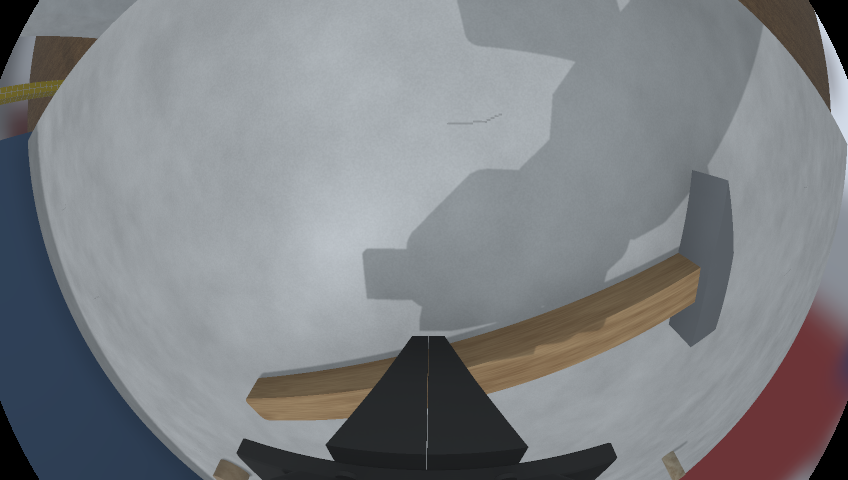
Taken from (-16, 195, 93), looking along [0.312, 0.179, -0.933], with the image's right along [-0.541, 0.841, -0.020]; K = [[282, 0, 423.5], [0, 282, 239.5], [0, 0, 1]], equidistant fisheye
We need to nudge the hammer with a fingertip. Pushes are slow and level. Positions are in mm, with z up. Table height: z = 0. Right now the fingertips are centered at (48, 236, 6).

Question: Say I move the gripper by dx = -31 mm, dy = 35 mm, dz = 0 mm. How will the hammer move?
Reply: It slides along with almost no turn.
